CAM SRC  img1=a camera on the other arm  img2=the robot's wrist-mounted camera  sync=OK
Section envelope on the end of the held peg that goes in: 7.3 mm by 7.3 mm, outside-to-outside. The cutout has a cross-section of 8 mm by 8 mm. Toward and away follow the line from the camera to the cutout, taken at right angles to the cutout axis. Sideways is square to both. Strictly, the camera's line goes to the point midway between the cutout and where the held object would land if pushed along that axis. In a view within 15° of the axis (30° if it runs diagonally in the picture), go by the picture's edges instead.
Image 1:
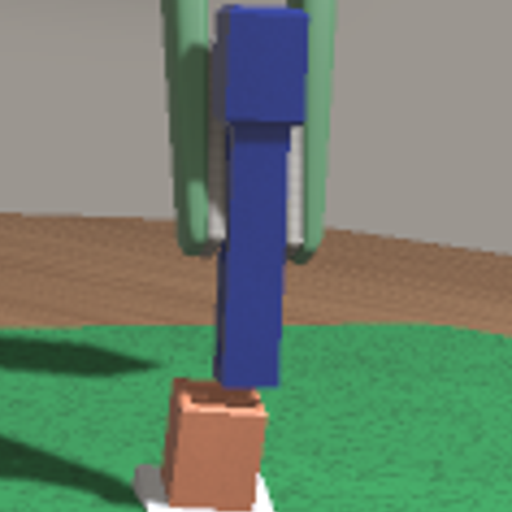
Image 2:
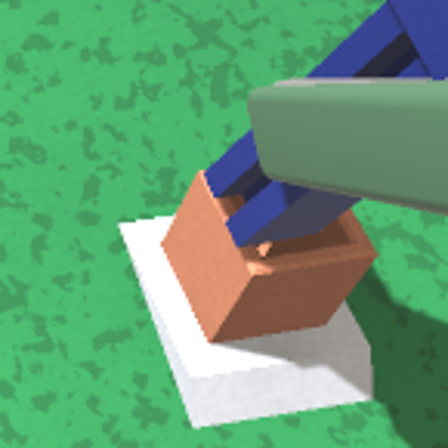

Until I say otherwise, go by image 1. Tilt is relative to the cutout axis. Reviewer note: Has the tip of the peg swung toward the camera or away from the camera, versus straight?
The tip has swung 9° toward the camera.
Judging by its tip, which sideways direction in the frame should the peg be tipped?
Left
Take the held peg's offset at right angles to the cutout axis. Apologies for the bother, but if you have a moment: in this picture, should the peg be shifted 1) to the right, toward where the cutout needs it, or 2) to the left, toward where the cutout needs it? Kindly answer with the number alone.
2
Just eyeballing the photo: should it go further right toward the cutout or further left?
It should go further left.
